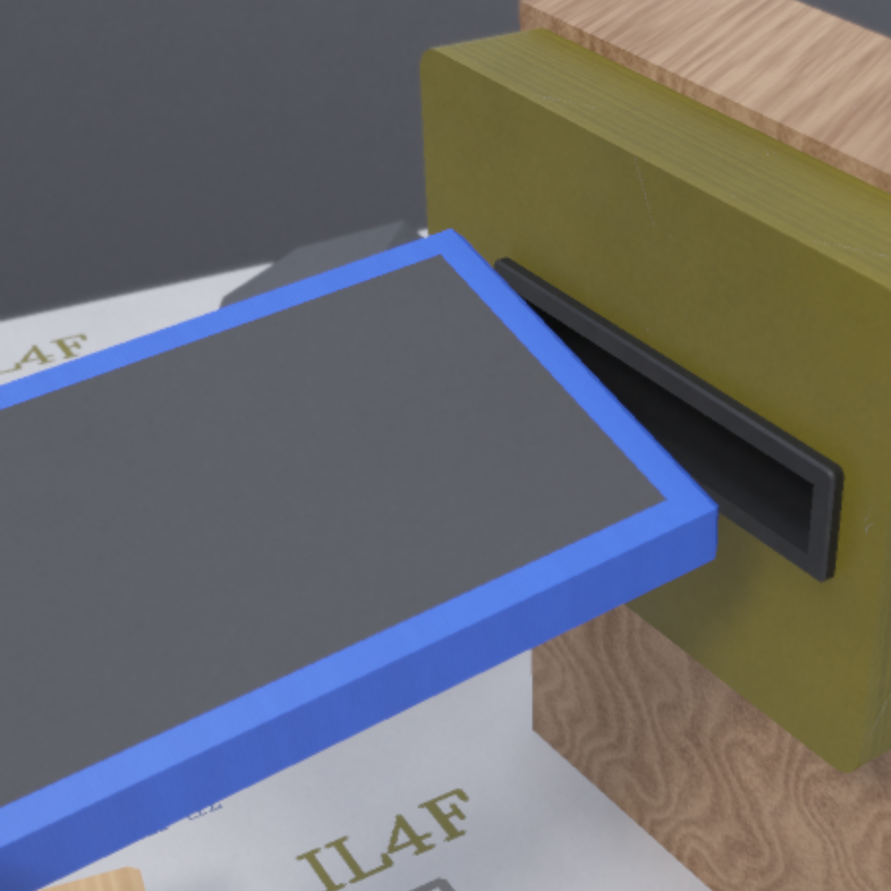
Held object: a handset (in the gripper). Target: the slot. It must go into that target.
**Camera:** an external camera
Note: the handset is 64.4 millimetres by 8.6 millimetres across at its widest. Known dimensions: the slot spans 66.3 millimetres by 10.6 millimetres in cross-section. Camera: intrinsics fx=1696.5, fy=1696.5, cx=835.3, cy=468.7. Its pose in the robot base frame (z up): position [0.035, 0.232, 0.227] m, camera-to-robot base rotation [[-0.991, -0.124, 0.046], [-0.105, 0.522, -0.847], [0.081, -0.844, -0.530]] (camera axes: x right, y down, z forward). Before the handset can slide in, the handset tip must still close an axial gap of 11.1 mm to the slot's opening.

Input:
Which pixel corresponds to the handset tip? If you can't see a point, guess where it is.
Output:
(581, 379)
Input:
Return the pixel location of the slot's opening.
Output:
(645, 410)
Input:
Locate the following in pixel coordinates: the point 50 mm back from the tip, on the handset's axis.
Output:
(205, 534)
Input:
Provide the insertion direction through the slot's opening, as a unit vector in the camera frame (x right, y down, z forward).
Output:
[0.72, -0.32, 0.61]
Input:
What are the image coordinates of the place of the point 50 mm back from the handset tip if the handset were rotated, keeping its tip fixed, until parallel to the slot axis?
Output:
(214, 508)
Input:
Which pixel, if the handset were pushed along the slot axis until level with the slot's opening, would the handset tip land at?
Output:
(649, 356)
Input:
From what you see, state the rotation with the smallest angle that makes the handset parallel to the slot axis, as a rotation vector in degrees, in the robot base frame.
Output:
[6, -5, 6]
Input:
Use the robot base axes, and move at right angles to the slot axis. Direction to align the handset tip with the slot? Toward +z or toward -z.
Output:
-z
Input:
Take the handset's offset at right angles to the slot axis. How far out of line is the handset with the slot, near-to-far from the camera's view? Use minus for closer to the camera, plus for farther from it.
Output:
-6 mm
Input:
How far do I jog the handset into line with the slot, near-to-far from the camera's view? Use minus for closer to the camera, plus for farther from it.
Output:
+6 mm
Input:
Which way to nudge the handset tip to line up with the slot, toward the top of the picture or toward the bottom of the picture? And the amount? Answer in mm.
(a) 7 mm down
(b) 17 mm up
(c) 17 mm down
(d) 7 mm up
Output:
a
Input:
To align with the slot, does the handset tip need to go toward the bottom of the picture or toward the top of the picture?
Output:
Down
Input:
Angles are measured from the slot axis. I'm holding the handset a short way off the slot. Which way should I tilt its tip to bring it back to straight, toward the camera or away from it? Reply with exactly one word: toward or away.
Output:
away
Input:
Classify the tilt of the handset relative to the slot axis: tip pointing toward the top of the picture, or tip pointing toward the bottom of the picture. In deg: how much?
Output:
Up, 3°
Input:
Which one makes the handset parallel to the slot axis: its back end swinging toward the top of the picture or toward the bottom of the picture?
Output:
Up
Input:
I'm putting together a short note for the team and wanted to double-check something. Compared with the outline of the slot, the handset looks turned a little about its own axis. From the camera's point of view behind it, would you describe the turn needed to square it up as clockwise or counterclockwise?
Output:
Counterclockwise
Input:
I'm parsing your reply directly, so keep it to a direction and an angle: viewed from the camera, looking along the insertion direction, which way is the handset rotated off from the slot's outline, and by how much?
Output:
clockwise 9°
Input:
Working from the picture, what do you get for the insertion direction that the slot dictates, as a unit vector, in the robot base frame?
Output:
[-0.65, -0.76, 0.00]
